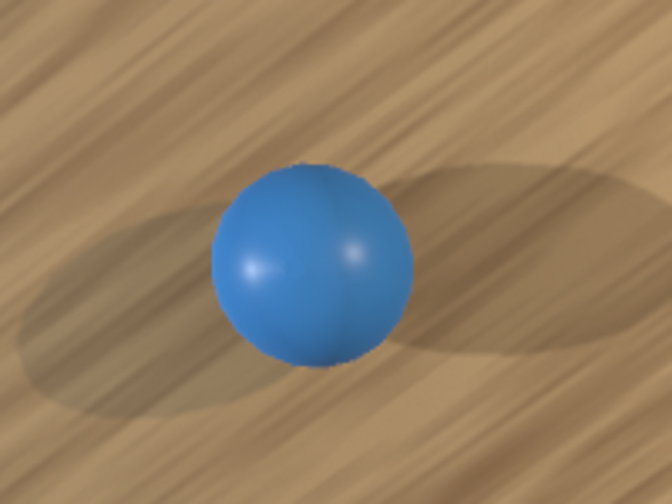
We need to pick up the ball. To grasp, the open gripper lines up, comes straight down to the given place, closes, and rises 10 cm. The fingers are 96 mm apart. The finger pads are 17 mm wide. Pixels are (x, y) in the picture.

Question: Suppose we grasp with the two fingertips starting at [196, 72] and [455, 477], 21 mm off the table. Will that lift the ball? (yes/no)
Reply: yes
